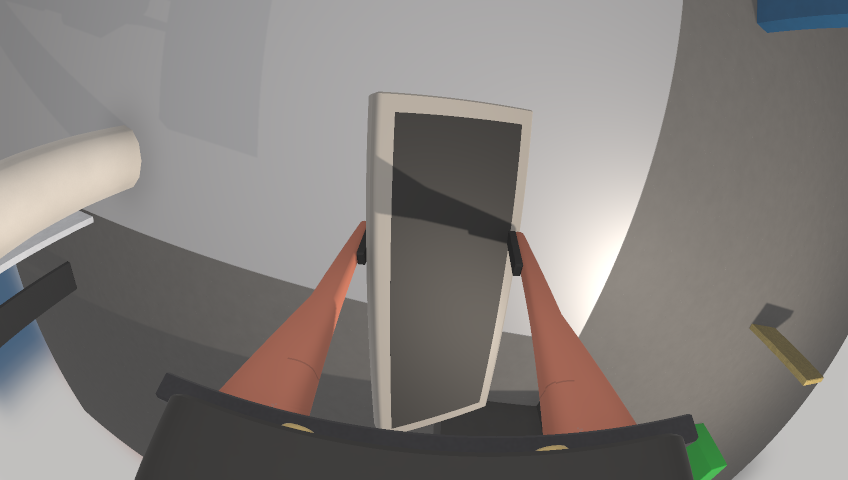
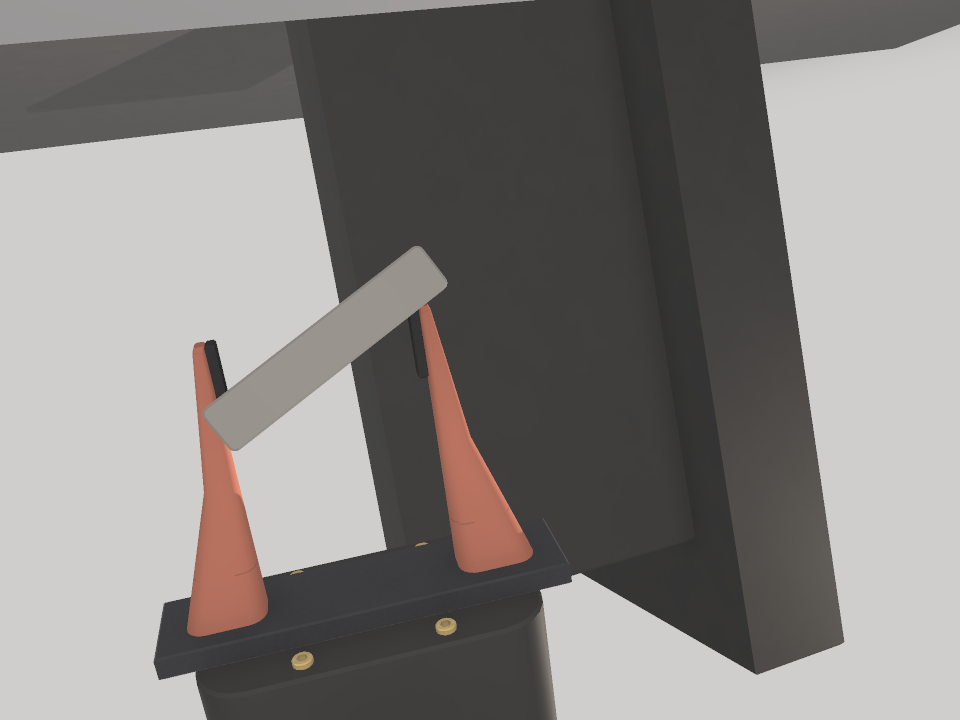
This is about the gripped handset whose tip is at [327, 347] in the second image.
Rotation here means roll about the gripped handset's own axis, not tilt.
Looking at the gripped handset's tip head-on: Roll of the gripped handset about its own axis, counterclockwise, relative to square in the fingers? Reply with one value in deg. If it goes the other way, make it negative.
28
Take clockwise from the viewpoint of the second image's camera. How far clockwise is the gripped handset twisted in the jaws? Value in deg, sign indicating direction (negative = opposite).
-28
